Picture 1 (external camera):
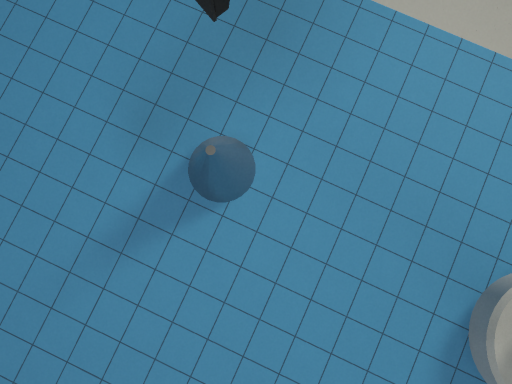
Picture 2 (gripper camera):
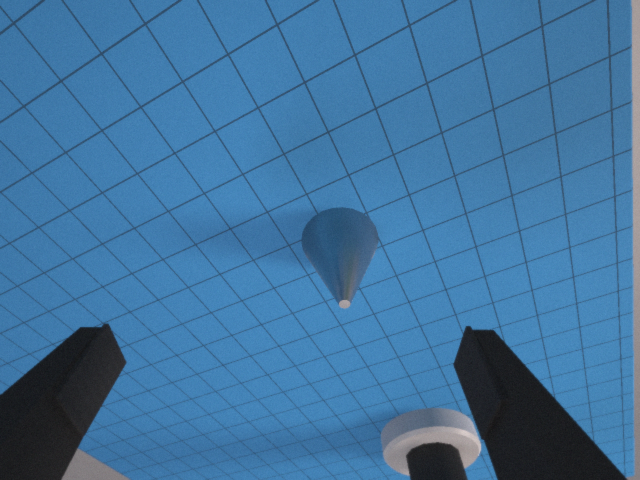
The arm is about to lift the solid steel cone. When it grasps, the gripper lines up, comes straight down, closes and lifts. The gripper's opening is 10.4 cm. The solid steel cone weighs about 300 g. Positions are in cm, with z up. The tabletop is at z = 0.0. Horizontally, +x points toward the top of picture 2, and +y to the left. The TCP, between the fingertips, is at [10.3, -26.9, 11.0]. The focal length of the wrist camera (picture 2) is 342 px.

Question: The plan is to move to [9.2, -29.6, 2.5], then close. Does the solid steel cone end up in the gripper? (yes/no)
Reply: no

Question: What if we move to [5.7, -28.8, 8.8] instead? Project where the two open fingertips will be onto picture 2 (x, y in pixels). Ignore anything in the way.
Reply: [220, 375] and [461, 377]

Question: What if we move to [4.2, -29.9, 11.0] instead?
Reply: [239, 447] and [498, 449]

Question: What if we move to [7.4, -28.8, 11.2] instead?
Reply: [195, 406] and [495, 409]

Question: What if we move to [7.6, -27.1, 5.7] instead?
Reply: [194, 293] and [411, 295]

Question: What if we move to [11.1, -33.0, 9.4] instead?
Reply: [318, 289] and [631, 291]

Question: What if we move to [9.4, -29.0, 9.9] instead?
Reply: [202, 337] and [502, 339]
